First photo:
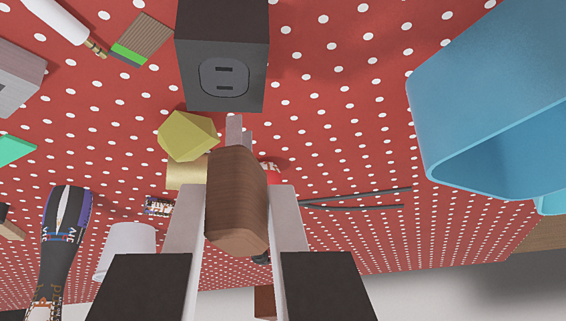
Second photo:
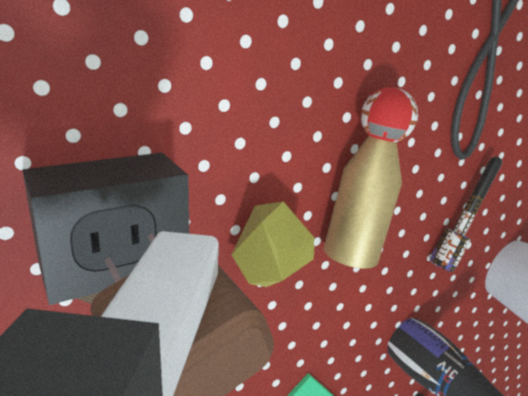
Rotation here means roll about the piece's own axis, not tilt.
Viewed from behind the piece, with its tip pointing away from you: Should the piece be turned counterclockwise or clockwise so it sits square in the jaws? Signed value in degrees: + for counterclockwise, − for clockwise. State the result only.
-20.5
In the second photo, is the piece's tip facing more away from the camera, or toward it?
away
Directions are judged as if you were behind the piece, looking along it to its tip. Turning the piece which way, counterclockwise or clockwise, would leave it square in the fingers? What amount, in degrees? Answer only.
clockwise, 20.5 deg
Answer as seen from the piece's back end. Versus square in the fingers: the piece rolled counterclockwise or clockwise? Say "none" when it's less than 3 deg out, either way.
counterclockwise
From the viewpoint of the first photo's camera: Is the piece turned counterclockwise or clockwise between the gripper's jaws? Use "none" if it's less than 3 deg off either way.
counterclockwise
